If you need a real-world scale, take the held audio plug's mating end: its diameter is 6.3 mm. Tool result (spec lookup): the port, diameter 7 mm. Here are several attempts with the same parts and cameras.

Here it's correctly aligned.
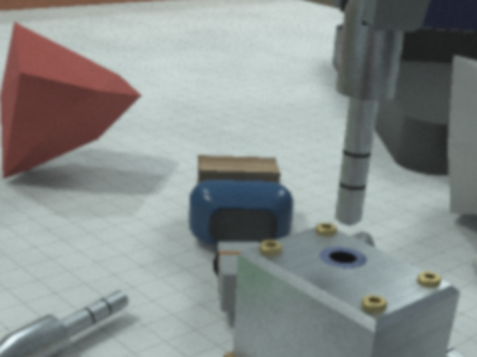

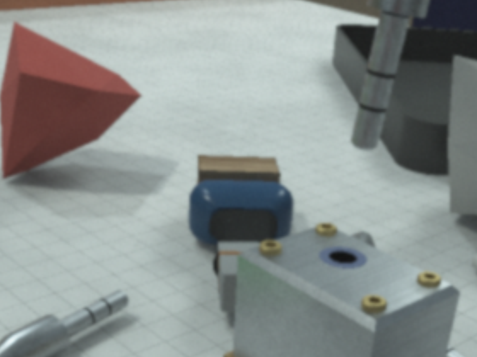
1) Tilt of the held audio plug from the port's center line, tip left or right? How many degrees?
6 degrees left
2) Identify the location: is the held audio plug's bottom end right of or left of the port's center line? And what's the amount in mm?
1.2 mm right
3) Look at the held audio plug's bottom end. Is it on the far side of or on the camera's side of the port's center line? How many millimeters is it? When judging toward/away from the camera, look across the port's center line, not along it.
8.2 mm to the far side
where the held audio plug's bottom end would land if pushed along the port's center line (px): [349, 243]
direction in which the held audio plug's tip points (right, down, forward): [-0.18, 0.85, 0.50]

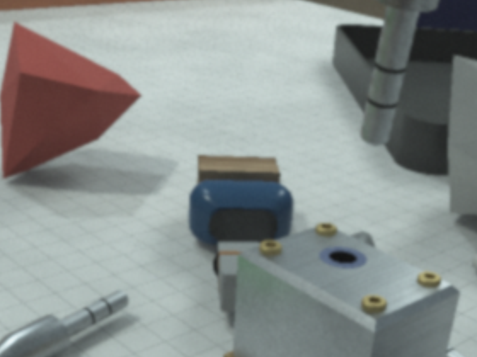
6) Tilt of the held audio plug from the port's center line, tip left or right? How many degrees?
4 degrees left
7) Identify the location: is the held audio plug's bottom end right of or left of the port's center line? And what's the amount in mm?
3.3 mm right
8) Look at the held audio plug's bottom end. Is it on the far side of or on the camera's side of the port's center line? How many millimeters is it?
1.3 mm to the camera's side
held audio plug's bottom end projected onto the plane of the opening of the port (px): [356, 261]
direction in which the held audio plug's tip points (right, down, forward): [-0.12, 0.73, 0.67]

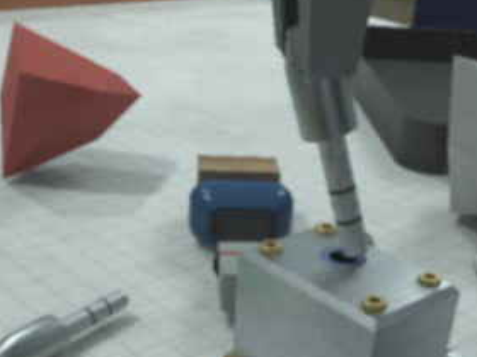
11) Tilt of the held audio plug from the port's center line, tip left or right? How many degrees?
19 degrees right
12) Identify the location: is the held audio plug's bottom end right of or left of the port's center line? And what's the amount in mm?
3.1 mm right
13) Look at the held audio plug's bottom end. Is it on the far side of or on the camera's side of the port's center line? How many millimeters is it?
1.7 mm to the camera's side
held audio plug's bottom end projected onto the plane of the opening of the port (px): [355, 262]
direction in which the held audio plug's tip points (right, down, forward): [0.25, 0.83, 0.49]

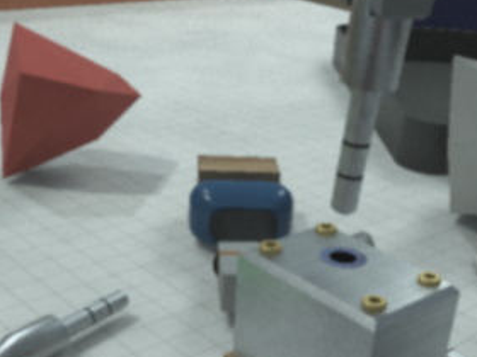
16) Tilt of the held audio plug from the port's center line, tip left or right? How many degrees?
4 degrees left
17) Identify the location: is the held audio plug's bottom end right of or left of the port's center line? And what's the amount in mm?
1.5 mm left
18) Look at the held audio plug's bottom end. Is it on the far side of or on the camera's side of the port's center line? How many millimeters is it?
1.9 mm to the far side
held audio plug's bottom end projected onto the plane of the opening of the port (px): [337, 253]
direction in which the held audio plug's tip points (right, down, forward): [-0.13, 0.81, 0.57]

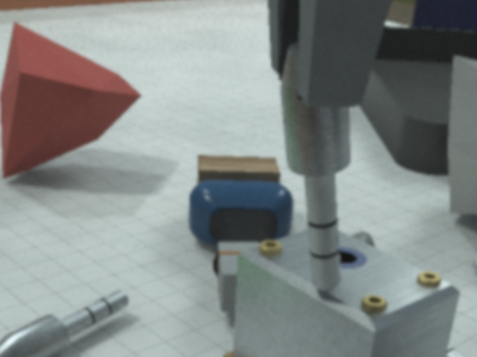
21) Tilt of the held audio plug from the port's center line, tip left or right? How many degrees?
8 degrees right
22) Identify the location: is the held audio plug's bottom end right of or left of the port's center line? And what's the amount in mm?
3.0 mm left
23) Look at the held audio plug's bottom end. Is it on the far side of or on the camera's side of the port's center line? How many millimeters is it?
17.2 mm to the camera's side
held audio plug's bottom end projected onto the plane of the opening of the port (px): [326, 289]
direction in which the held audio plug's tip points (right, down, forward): [0.09, 0.76, 0.64]

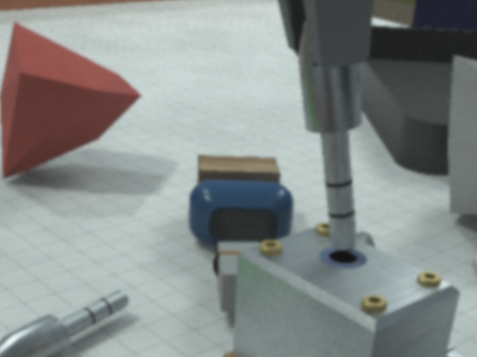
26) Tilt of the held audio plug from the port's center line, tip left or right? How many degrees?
11 degrees right
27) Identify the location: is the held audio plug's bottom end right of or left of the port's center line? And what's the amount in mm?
0.1 mm right
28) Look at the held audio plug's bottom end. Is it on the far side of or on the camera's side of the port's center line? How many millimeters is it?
2.2 mm to the far side
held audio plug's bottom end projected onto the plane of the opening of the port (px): [343, 253]
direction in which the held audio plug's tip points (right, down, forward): [0.12, 0.85, 0.52]

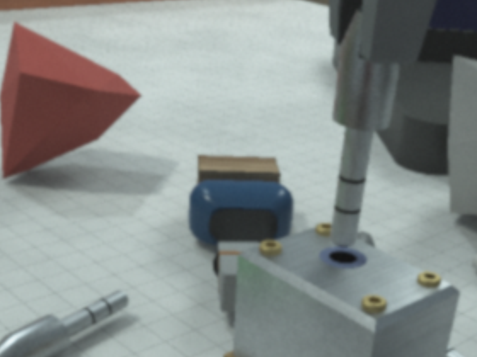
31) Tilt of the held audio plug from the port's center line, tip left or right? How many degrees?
1 degree left
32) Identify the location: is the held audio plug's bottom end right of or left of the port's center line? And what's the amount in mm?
0.6 mm left
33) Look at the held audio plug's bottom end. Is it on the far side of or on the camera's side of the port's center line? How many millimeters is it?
1.6 mm to the far side
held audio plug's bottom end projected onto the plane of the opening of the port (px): [340, 254]
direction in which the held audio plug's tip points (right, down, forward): [-0.09, 0.81, 0.57]
